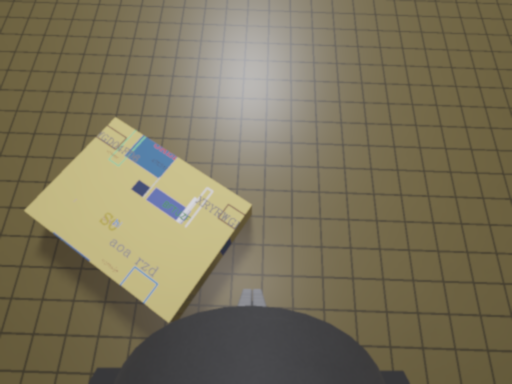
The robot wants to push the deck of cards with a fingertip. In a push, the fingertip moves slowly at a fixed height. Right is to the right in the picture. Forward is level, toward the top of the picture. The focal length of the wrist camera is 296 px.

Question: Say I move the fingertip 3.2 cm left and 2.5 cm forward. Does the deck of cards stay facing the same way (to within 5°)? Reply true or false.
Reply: true

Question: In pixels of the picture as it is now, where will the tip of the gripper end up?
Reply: [186, 240]
